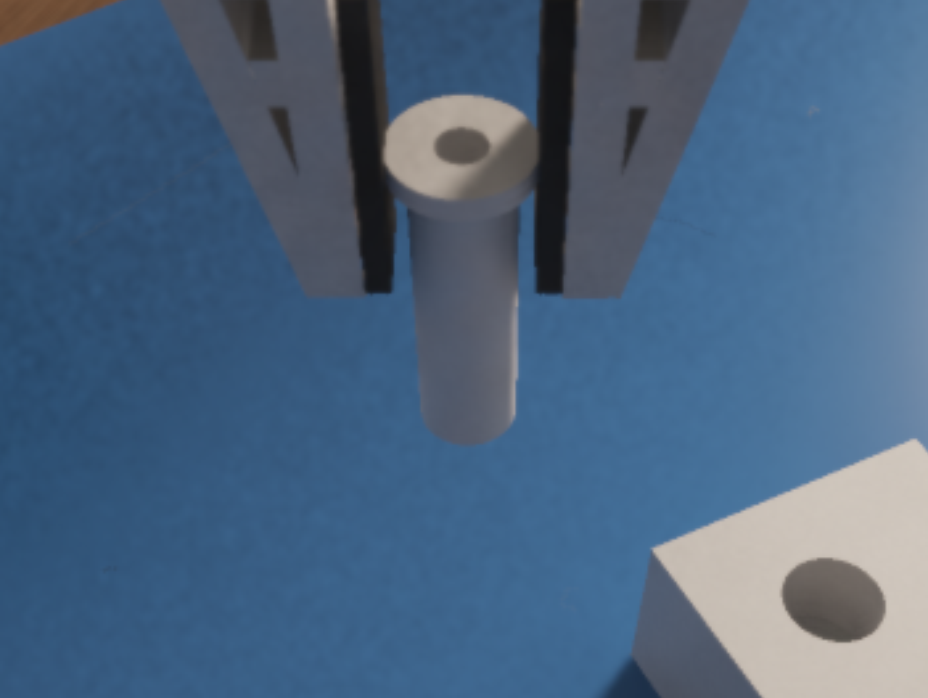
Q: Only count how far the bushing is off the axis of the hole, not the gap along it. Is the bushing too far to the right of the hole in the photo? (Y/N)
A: N
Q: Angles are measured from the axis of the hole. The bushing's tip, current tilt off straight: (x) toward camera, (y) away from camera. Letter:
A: y
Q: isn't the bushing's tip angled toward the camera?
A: no
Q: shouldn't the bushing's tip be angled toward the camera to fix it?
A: yes
